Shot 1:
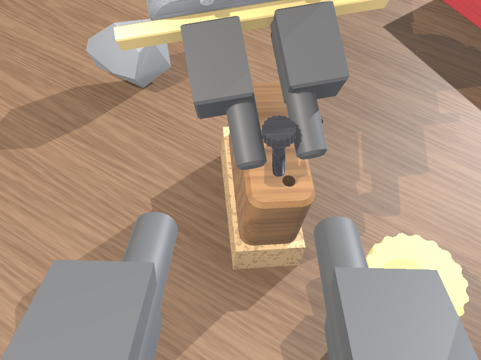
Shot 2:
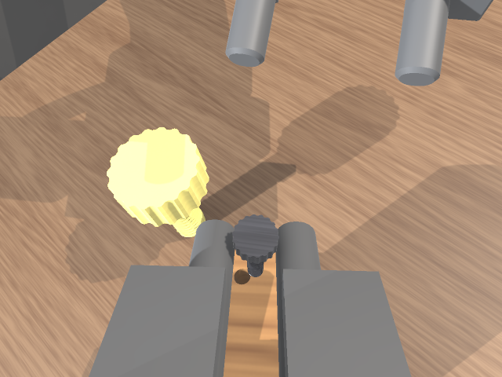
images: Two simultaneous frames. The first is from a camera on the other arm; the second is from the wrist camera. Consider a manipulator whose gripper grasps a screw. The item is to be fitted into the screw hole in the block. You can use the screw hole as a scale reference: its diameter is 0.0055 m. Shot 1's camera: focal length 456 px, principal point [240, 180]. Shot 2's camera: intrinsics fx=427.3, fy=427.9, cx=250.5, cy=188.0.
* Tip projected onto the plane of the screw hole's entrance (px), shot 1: [276, 180]
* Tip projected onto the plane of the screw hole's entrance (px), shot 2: [258, 278]
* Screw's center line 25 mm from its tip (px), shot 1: [278, 130]
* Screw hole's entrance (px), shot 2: [242, 276]

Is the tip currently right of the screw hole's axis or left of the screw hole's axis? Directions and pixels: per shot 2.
Right

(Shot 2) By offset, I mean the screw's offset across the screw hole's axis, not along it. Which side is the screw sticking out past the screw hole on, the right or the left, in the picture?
right
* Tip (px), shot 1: [278, 172]
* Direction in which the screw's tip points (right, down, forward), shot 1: [0.07, 0.57, 0.82]

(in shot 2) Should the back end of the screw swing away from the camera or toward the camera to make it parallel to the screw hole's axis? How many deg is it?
Away, 7.6°

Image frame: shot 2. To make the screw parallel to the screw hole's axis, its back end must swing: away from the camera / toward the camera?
Away

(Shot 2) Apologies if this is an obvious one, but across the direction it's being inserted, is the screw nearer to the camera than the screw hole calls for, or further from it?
nearer

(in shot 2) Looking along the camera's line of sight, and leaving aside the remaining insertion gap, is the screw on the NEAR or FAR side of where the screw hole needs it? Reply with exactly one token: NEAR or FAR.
NEAR
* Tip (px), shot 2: [255, 269]
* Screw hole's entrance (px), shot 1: [288, 180]
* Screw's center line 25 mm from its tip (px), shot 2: [255, 237]
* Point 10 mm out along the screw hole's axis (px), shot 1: [293, 167]

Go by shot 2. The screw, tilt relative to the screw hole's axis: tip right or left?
Left

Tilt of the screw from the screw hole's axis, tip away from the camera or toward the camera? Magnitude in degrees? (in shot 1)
Toward, 0.8°

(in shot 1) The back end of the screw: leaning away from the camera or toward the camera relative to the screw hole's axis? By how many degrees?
Away, 0.8°
